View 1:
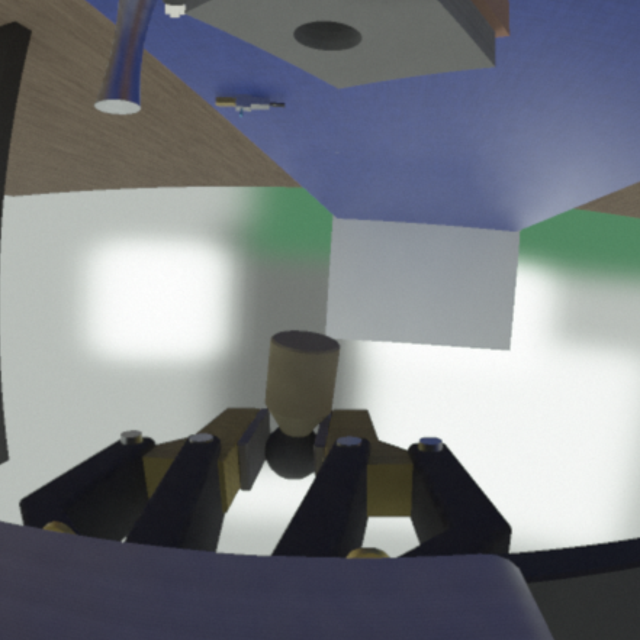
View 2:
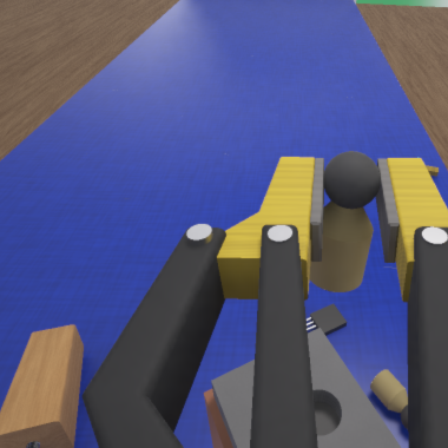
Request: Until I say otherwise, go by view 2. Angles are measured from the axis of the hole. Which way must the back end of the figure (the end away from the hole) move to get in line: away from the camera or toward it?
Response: Toward it
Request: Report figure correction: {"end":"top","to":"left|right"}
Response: {"end":"top","to":"left"}
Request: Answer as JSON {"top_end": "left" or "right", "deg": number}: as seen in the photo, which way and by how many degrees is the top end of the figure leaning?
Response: {"top_end": "right", "deg": 4}
